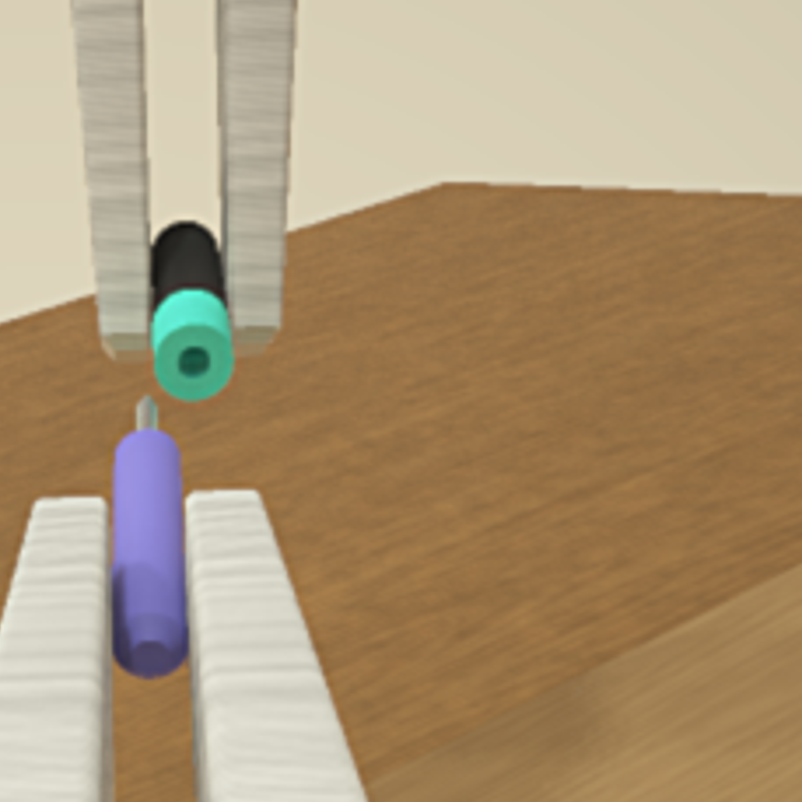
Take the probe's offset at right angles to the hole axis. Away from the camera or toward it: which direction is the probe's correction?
Away from the camera.
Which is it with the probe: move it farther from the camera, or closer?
Move it farther from the camera, 3.0 mm.
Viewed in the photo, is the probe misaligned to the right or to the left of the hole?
Left
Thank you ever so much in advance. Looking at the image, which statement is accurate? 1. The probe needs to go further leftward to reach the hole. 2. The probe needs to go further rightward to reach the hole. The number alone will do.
2
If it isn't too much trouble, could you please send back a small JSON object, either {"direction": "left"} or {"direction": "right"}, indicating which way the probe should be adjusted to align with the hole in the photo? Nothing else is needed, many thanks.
{"direction": "right"}
